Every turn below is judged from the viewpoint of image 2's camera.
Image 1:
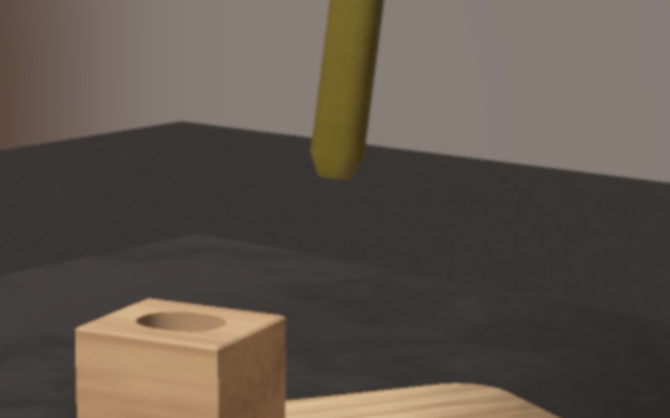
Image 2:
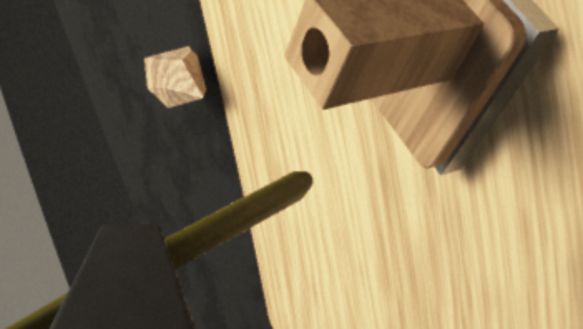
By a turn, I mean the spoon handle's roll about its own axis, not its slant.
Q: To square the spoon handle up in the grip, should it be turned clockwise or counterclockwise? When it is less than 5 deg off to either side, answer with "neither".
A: counterclockwise
